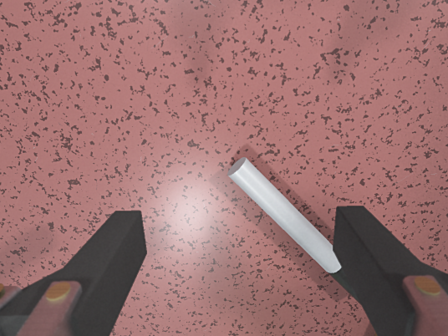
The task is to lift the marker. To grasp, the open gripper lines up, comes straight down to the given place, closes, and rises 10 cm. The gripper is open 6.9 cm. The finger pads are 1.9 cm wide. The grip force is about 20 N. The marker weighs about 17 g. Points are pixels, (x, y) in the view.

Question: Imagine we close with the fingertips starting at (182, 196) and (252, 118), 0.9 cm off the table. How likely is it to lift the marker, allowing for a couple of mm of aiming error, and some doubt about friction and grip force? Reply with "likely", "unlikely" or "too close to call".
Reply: unlikely
